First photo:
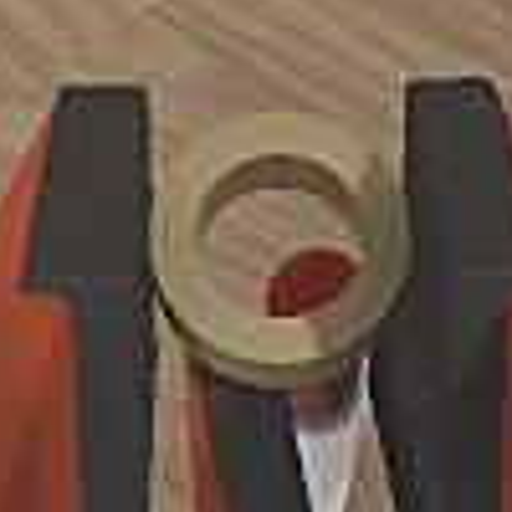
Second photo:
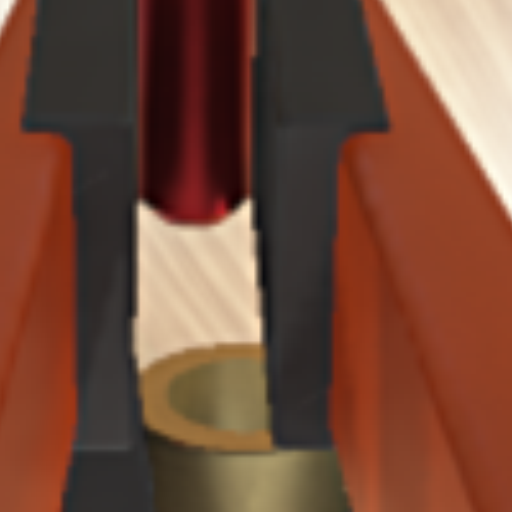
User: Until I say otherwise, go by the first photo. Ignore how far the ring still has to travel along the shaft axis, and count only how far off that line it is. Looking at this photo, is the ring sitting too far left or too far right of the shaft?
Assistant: It's sitting too far left.
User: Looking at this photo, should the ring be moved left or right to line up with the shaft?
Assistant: It should be moved right.
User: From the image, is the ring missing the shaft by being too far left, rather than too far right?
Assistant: Yes
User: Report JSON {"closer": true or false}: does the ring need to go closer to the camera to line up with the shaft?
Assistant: {"closer": false}
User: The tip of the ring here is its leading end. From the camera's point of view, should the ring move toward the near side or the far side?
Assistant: Toward the far side.
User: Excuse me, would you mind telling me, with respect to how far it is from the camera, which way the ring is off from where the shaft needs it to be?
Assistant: Too near the camera
